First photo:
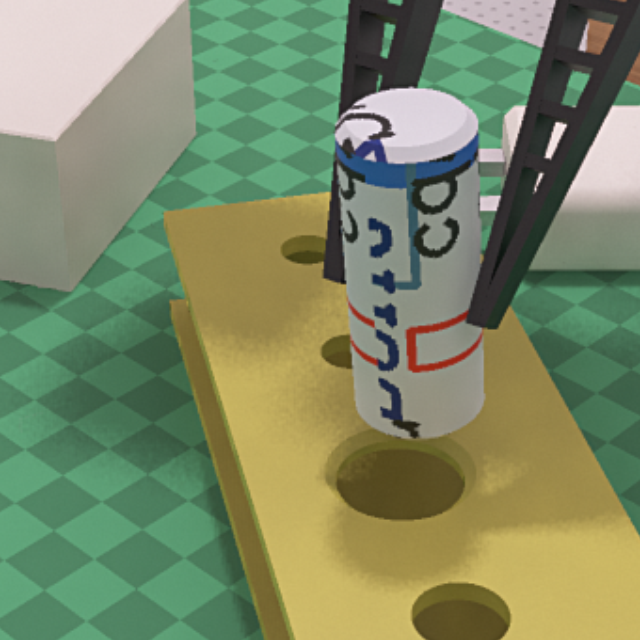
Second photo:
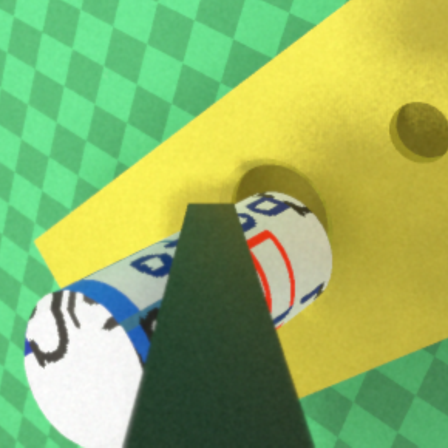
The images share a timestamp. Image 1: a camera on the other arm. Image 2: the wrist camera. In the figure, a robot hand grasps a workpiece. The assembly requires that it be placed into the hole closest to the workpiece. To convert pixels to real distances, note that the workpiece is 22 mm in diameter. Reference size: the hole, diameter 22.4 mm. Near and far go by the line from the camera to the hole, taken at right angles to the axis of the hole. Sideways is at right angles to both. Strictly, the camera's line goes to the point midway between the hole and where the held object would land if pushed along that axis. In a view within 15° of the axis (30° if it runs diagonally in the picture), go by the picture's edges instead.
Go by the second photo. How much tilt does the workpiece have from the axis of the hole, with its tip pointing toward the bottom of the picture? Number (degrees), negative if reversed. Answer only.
4
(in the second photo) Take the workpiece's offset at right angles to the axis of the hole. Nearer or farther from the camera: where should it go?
farther
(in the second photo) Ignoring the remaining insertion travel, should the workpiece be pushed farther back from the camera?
Yes.
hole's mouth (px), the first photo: (400, 471)
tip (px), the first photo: (420, 406)
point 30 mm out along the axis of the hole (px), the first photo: (404, 326)
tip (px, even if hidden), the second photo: (283, 247)
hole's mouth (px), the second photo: (273, 220)
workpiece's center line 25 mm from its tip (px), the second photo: (206, 294)
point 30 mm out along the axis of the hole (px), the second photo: (190, 280)
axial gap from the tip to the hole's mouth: 9.3 mm
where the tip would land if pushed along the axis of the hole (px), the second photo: (305, 229)
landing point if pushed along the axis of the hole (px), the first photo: (418, 449)
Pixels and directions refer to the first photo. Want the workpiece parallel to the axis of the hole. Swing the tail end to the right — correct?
yes
